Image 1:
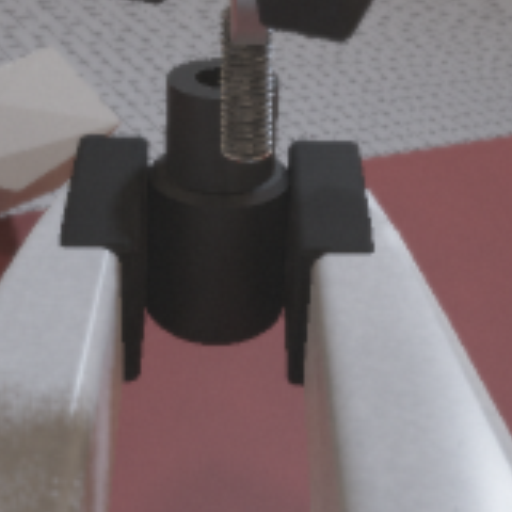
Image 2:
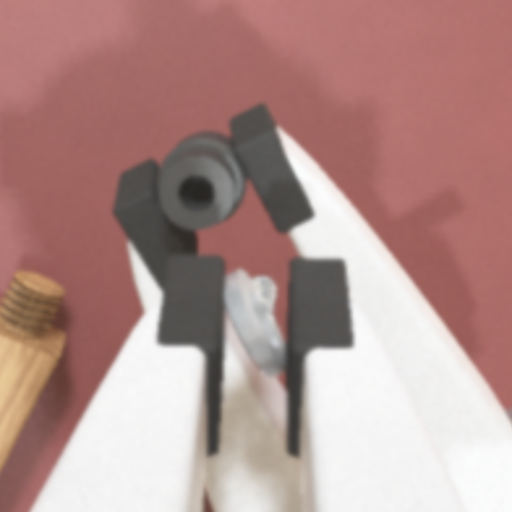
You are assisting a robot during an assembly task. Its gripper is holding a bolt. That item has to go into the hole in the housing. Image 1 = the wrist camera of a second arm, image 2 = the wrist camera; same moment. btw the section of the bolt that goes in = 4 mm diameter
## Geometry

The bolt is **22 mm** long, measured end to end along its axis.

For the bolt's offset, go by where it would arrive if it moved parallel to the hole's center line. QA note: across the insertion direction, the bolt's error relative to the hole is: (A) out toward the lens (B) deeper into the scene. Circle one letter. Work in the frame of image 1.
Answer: A

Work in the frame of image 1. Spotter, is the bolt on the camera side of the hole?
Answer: Yes

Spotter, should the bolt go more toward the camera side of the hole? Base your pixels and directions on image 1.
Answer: No

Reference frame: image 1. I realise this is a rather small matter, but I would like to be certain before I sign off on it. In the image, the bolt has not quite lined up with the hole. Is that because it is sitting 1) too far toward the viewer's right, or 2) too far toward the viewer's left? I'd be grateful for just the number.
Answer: 1

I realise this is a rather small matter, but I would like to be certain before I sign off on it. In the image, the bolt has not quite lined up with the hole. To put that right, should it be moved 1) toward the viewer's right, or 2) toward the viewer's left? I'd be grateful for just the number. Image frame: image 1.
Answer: 2

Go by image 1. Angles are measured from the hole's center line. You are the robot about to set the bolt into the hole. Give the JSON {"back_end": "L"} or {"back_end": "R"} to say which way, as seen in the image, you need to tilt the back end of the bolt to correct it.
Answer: {"back_end": "R"}

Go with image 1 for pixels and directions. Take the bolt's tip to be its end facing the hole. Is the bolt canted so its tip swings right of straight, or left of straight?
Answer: Right

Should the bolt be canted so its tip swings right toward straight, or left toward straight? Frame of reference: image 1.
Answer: Left
